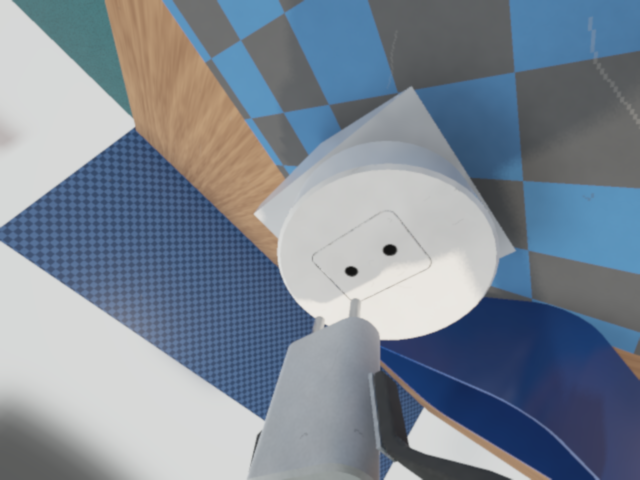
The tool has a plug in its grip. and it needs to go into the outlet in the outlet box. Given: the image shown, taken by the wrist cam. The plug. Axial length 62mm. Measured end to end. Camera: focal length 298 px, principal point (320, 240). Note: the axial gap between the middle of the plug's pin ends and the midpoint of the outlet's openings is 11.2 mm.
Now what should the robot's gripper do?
Move the plug 11.6 mm right and 18.4 mm to the near side. Then slide it straight in.
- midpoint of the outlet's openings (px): (370, 261)
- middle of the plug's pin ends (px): (337, 310)
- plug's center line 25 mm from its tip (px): (328, 361)
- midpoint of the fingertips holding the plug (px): (321, 406)
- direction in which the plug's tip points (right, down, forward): [0.17, -0.51, 0.84]
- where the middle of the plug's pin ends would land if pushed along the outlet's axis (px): (339, 292)
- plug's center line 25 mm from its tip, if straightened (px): (330, 363)
